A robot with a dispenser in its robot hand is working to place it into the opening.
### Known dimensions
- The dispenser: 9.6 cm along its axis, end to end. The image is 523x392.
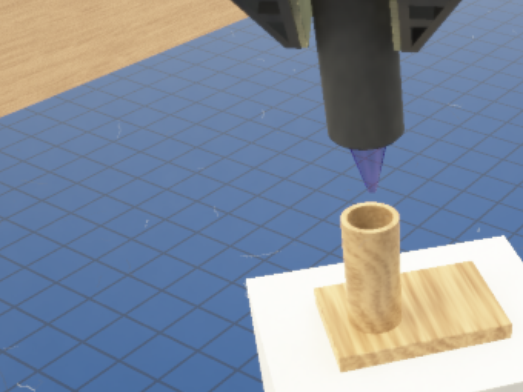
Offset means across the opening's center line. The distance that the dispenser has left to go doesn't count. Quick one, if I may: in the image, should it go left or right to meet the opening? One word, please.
left
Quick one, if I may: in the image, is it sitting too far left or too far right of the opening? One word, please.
right
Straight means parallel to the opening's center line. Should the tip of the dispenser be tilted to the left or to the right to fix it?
The tip should be tilted to the left.
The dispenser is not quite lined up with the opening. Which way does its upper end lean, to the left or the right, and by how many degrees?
To the left, 3°
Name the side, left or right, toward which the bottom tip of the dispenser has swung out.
right
